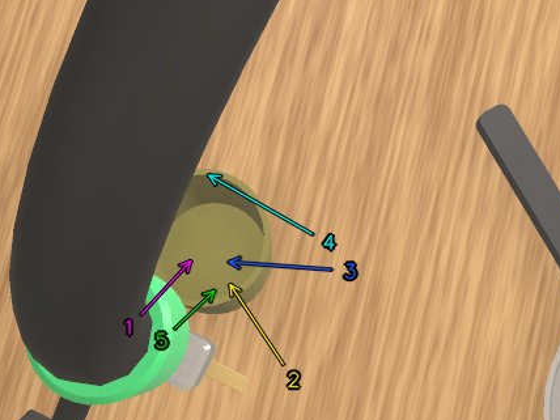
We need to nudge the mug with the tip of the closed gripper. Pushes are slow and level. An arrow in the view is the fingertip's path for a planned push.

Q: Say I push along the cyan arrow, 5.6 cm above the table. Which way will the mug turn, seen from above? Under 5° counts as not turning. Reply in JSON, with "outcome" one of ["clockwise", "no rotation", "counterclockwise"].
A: {"outcome": "counterclockwise"}
